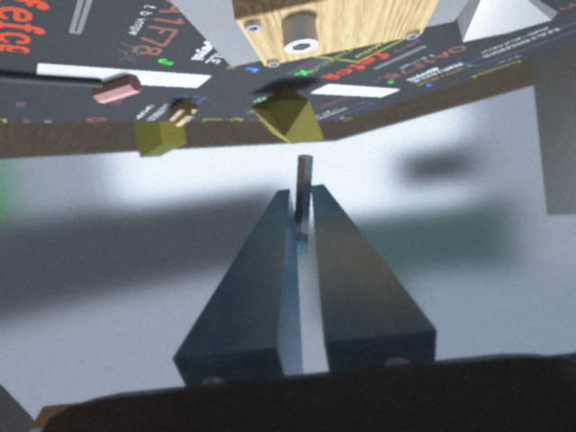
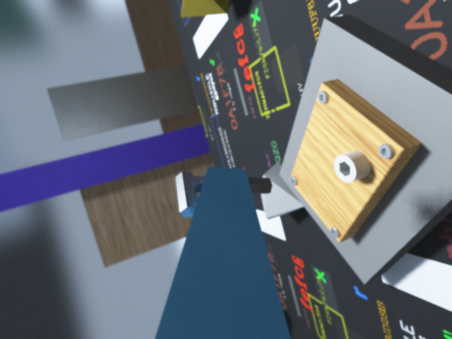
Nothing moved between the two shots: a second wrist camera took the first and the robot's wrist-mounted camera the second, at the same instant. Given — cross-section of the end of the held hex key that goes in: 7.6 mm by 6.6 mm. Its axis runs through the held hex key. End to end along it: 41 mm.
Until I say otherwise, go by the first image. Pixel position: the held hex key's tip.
(305, 155)
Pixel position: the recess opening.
(301, 46)
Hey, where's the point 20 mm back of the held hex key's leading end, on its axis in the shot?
(303, 201)
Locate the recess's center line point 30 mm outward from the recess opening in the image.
(312, 120)
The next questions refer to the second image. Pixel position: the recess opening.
(344, 168)
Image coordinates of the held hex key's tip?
(268, 185)
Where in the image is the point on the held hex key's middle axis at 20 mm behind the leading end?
(226, 185)
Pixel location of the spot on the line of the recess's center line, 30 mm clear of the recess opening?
(294, 187)
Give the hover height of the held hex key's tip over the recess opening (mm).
43.5
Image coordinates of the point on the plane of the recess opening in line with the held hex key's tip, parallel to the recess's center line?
(345, 159)
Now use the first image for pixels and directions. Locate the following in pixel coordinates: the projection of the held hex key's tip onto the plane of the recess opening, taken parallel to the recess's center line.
(290, 50)
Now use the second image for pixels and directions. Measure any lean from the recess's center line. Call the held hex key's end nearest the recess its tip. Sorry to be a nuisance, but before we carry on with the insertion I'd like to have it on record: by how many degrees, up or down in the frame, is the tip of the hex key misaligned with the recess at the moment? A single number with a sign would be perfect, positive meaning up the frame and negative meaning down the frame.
-18°
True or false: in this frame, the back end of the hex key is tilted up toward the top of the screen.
True
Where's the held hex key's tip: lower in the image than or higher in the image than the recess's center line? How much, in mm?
4.3 mm higher
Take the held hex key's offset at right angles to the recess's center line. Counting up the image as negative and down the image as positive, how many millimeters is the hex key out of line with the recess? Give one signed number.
-4.3 mm
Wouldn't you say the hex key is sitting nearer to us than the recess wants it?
Yes
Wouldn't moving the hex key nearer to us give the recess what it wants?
No
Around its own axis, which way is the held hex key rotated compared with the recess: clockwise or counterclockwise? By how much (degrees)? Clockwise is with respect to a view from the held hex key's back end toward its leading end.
3 degrees clockwise
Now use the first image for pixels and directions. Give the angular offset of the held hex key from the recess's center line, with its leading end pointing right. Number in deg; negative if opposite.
12
